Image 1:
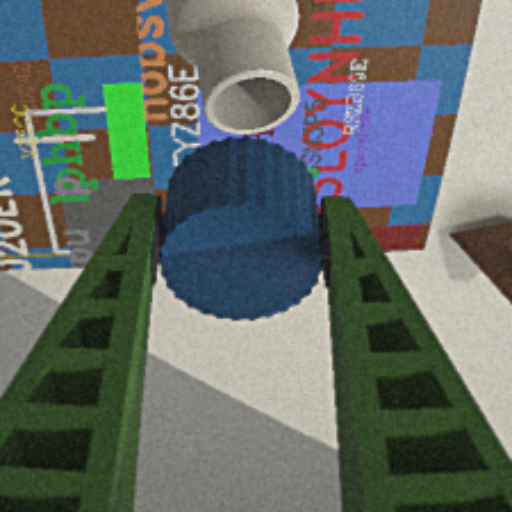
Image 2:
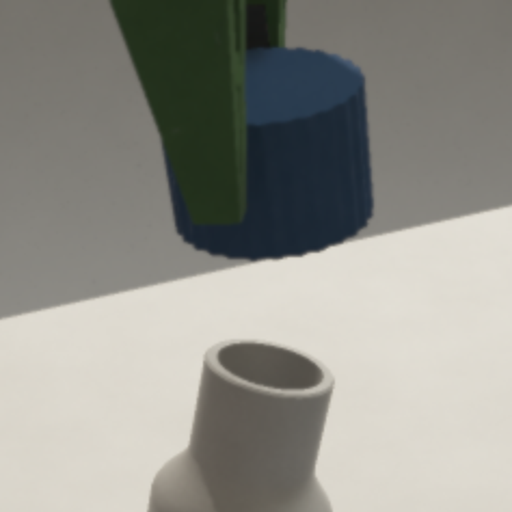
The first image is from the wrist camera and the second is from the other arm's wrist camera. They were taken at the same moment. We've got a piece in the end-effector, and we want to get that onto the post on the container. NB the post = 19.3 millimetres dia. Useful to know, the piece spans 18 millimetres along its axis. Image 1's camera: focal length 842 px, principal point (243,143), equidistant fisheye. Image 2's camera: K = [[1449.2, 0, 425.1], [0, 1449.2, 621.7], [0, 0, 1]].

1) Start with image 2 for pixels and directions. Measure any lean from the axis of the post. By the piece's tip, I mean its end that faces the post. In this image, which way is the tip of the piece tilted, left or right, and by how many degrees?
Right, 16.4 degrees

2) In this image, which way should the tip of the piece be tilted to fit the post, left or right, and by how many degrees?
Left, 16.4 degrees

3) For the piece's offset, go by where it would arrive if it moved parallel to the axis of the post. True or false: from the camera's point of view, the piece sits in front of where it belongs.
True

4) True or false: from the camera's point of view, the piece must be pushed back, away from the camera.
True

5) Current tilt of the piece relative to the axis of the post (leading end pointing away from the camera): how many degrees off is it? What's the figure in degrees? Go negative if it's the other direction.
8.8

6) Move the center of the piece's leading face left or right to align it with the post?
Right

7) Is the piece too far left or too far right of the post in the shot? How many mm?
Left, 3.5 mm
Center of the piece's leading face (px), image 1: (241,197)
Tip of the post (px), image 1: (252,104)
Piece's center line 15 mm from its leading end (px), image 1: (241,255)
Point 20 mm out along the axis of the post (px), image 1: (270,186)
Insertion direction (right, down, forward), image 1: [-0.16, -0.78, 0.60]
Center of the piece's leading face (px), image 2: (274,214)
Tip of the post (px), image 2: (270,365)
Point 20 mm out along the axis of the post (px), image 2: (297,234)
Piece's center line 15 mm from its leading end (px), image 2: (261,104)
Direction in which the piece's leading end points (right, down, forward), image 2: [0.04, 0.76, 0.65]
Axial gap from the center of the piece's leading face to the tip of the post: 23.7 mm
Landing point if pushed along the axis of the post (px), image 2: (243,375)
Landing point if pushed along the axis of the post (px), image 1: (222,97)

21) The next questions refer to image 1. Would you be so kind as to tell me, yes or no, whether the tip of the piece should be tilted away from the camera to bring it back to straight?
No

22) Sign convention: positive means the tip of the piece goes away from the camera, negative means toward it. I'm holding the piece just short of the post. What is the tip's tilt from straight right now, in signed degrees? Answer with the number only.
17.2

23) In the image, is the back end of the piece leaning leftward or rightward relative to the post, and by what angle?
Leftward, 7.0°

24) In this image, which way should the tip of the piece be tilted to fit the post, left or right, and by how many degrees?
Left, 7.0 degrees

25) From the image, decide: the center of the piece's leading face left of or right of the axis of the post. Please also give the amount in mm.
Left, 5.4 mm
